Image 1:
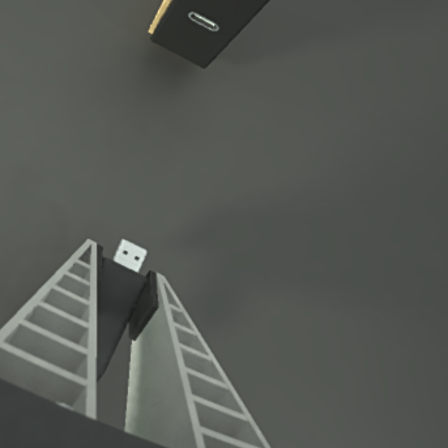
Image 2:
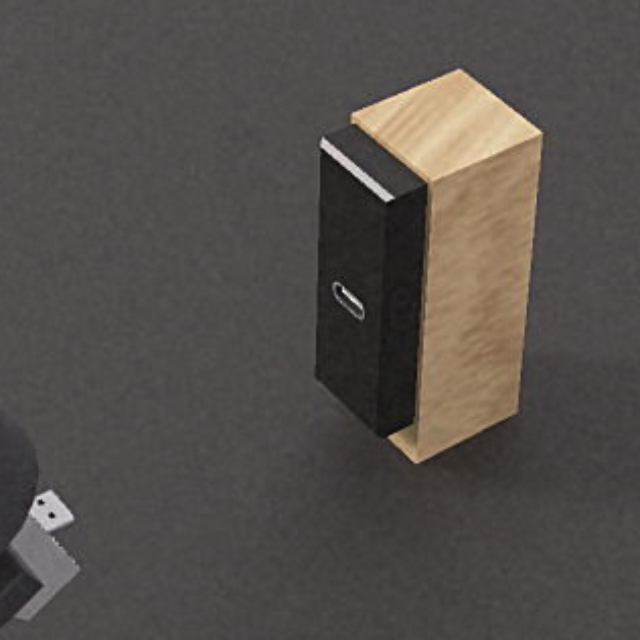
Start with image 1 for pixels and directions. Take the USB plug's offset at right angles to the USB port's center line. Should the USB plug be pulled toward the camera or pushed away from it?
pulled
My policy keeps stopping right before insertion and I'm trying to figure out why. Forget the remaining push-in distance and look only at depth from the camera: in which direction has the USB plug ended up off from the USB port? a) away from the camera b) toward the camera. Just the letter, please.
a
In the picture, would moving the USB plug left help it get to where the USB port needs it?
Yes
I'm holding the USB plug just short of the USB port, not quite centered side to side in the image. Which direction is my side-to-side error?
Rightward.
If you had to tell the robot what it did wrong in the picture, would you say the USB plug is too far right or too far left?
I'd say it's too far right.
